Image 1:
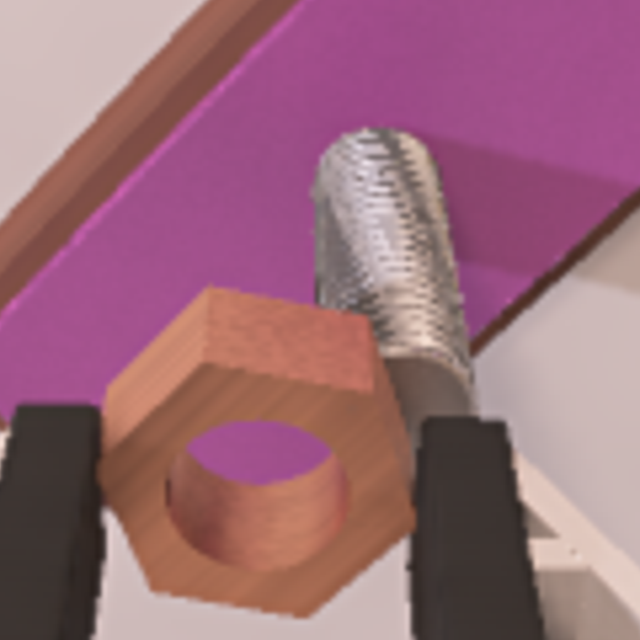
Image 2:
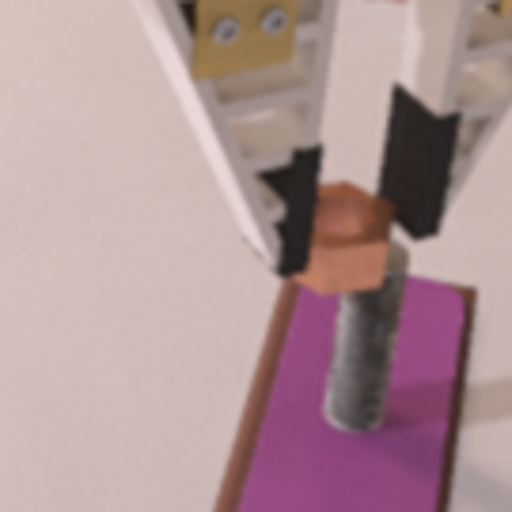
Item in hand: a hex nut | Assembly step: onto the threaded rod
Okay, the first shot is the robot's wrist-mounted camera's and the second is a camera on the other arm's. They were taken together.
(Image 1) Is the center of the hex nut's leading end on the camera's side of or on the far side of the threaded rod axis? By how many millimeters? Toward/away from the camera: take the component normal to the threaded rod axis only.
camera's side, 1.2 mm
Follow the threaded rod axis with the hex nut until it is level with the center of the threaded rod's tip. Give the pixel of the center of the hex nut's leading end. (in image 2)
[331, 263]
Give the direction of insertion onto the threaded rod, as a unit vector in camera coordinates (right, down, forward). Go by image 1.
[0.00, -0.50, 0.87]
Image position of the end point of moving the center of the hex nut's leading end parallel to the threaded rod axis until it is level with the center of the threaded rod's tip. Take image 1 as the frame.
[260, 407]
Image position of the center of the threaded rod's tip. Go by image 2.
[379, 252]
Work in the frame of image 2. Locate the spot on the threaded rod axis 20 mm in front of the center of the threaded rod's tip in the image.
[393, 161]
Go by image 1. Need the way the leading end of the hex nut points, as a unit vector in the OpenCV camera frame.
[-0.01, -0.50, 0.86]
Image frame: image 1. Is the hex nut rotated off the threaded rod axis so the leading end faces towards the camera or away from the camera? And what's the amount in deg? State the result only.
0 degrees
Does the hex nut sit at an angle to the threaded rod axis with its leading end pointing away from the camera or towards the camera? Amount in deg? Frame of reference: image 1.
0 degrees
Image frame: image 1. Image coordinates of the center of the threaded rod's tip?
[398, 418]
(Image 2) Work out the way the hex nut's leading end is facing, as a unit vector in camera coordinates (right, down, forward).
[-0.08, 0.79, 0.61]
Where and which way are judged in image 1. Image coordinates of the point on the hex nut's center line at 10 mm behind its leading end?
[257, 495]
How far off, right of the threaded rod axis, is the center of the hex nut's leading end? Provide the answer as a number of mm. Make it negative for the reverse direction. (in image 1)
-9.9
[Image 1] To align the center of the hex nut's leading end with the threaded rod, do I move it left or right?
right
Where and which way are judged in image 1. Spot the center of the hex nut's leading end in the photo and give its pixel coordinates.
[260, 413]
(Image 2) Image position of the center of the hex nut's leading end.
[332, 260]
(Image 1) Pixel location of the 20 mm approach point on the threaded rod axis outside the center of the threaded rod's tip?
[413, 590]
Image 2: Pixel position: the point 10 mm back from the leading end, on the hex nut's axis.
[338, 215]
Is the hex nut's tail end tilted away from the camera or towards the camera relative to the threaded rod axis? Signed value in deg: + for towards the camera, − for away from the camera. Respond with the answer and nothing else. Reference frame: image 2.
0
